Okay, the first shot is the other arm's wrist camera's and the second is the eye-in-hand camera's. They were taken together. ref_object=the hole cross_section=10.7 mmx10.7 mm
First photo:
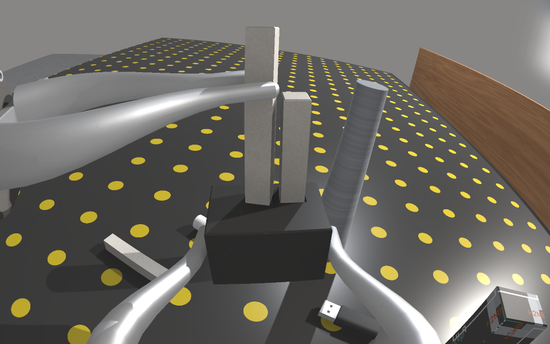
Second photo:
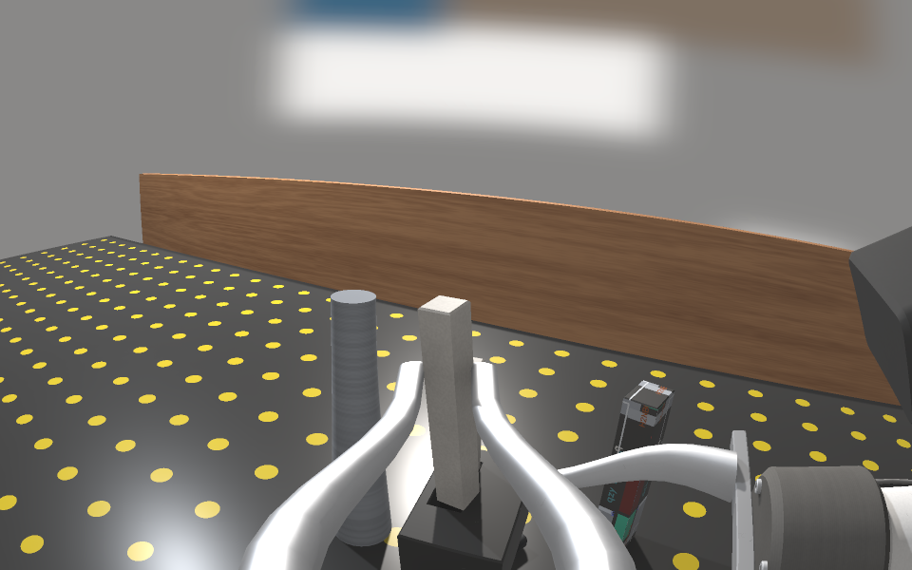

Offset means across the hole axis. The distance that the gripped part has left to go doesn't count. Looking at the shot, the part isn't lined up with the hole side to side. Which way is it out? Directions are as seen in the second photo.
Right

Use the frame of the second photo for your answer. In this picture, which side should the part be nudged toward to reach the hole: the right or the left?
It should be nudged toward the left.

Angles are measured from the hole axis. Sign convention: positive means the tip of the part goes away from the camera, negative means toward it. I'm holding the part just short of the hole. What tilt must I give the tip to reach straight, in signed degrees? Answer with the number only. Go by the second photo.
3

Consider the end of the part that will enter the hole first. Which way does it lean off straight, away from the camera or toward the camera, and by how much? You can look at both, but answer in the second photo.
Toward the camera, 3°

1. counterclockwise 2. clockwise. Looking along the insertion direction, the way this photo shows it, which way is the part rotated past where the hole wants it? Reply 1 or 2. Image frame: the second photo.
2

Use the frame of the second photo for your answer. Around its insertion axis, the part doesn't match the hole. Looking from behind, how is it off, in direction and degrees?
Clockwise by 13°

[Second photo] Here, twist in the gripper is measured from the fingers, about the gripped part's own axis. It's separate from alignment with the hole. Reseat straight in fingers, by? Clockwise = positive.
-31°

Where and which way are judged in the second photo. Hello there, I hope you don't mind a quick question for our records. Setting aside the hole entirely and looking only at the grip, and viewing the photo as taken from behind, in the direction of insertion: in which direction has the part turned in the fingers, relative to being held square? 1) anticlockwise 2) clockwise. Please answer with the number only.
2

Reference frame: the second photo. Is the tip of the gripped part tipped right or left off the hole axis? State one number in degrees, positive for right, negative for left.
4

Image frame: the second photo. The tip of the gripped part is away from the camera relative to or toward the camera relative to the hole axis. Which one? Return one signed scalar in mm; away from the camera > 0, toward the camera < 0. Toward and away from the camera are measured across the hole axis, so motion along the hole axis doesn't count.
-0.9
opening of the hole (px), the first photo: (259,195)
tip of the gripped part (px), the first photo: (259,198)
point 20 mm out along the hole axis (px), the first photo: (258,154)
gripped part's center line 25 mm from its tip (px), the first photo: (260,142)
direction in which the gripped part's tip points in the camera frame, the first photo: [-0.03, 0.89, 0.45]
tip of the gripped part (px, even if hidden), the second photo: (458,497)
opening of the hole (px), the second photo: (449,496)
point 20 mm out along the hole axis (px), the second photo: (449,451)
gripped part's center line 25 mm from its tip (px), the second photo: (453,437)
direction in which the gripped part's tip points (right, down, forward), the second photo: [0.06, 0.94, 0.34]
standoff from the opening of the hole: 0.5 mm
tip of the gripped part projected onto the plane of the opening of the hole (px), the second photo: (458,498)
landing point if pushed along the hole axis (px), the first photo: (259,199)
